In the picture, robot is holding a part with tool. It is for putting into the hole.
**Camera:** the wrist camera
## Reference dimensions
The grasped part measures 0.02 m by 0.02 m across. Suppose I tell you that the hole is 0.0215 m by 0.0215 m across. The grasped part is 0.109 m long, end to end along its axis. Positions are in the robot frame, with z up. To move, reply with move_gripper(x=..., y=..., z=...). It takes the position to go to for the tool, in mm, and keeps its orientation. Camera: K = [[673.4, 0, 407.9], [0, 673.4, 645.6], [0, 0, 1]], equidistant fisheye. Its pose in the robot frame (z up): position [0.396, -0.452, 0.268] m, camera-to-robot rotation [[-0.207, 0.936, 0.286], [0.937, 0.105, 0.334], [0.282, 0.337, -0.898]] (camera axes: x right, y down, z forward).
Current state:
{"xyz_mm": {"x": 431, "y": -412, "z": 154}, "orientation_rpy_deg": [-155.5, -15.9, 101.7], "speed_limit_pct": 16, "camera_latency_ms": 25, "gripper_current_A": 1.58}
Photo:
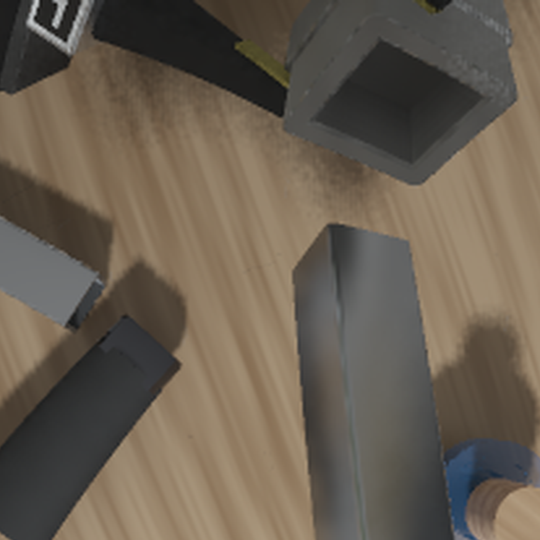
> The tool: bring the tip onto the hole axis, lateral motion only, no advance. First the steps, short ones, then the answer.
Now at {"x": 431, "y": -412, "z": 154}
Move by {"x": -19, "y": -3, "z": 37}
x: 431 - 19 = 412
y: -412 - 3 = -415
z: 154 + 37 = 191
Answer: move_gripper(x=412, y=-415, z=191)
